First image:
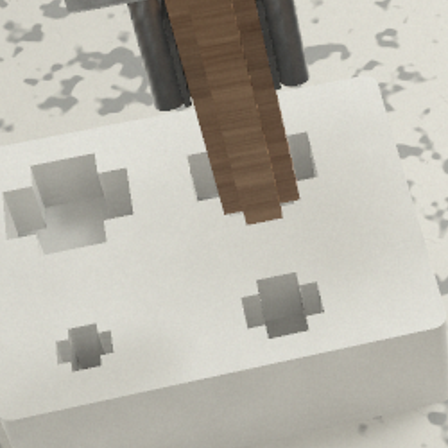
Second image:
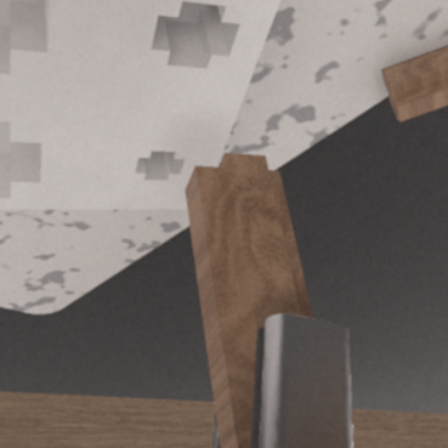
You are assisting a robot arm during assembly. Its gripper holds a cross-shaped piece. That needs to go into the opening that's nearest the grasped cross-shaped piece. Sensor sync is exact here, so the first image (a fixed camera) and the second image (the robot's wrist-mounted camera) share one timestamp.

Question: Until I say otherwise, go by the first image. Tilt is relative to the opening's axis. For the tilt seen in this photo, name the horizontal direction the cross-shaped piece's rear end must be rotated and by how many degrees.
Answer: Right, 2°
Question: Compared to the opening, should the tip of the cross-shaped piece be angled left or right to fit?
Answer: Left.
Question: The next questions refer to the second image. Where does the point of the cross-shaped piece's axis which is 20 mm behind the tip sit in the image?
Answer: [248, 268]
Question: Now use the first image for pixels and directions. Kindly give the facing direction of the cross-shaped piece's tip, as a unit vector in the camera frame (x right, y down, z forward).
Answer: [0.06, 0.66, 0.75]
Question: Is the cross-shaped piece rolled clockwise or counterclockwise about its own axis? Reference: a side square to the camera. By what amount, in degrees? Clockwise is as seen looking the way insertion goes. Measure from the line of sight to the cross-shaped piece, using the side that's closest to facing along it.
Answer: 3° clockwise
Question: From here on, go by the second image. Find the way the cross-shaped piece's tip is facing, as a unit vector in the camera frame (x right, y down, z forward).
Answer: [-0.18, -0.84, 0.52]
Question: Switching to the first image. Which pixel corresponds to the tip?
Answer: [260, 194]
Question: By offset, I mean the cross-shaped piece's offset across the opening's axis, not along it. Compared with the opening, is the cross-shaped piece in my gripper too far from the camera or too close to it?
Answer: It's too close to the camera.
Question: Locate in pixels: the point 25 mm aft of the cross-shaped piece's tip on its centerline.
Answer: [240, 116]
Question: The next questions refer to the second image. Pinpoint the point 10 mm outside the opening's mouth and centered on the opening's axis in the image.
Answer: [201, 66]
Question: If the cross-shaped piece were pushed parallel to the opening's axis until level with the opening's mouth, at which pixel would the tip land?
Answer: [200, 37]
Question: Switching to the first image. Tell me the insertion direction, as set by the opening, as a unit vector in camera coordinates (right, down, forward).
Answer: [0.03, 0.65, 0.76]
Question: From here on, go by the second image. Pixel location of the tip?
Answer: [232, 180]
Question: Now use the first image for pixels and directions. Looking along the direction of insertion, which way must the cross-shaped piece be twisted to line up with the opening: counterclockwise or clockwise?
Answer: counterclockwise
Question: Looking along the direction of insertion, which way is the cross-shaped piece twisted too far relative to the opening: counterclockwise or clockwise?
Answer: clockwise
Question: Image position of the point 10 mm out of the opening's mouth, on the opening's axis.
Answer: [277, 279]
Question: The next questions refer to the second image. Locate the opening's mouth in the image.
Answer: [195, 36]
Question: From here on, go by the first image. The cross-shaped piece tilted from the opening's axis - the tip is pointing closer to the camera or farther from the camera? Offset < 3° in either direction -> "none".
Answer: none
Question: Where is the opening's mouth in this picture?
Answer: [282, 305]
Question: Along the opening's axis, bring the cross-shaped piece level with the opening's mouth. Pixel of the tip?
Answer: [283, 308]
